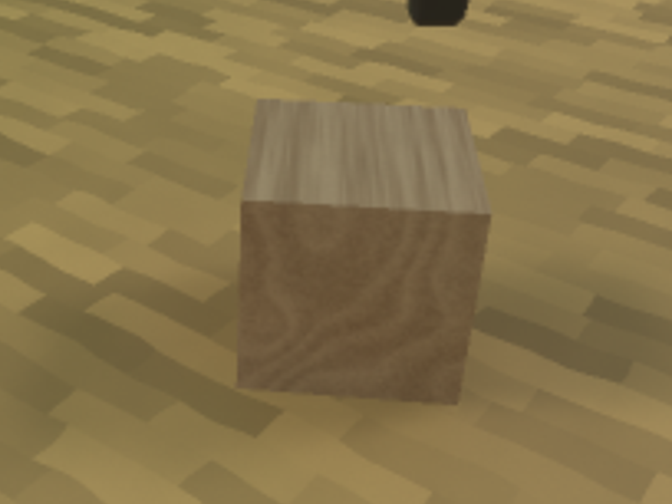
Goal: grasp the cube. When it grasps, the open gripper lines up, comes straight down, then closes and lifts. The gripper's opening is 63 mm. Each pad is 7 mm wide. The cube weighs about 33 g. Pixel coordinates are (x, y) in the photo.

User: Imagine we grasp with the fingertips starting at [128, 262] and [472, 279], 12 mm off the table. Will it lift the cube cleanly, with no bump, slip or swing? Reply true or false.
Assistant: true
